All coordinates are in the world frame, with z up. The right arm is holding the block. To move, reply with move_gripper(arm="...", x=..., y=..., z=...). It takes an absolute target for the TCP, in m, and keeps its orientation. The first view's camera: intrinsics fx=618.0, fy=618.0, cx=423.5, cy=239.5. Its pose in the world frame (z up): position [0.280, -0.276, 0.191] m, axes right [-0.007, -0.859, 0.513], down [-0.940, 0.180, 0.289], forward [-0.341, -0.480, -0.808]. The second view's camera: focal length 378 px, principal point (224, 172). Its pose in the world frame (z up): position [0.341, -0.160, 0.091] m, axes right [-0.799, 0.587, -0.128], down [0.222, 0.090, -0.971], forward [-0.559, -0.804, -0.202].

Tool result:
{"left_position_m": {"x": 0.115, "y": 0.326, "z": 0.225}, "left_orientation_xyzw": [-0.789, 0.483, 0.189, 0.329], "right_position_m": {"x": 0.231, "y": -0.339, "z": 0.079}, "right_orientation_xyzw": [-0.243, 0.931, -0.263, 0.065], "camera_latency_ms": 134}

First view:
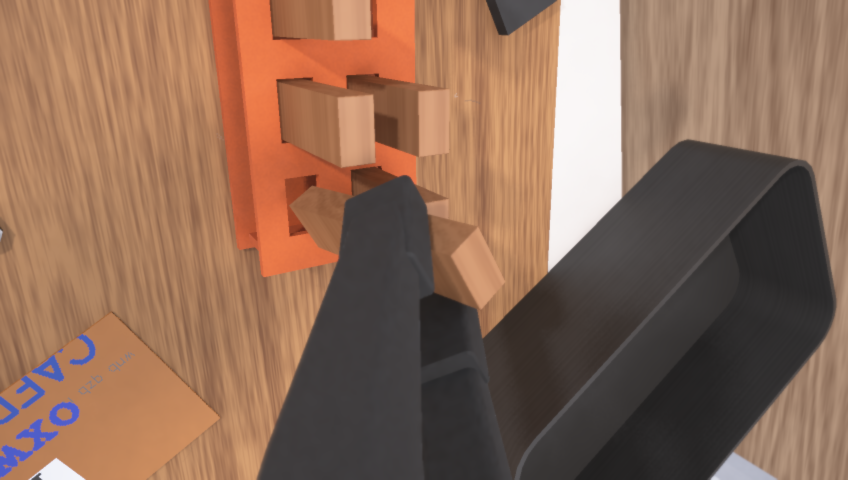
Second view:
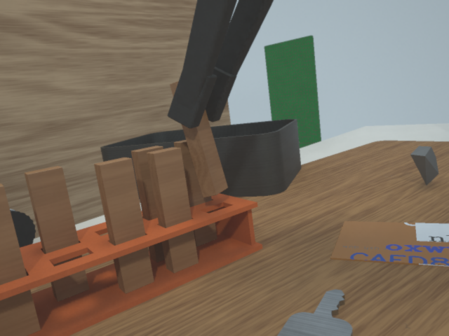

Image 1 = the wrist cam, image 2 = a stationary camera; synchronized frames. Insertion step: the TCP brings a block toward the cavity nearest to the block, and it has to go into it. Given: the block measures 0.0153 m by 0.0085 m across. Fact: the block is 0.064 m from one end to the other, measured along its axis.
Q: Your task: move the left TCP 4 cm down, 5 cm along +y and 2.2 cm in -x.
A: move_gripper(arm="left", x=0.093, y=0.376, z=0.185)
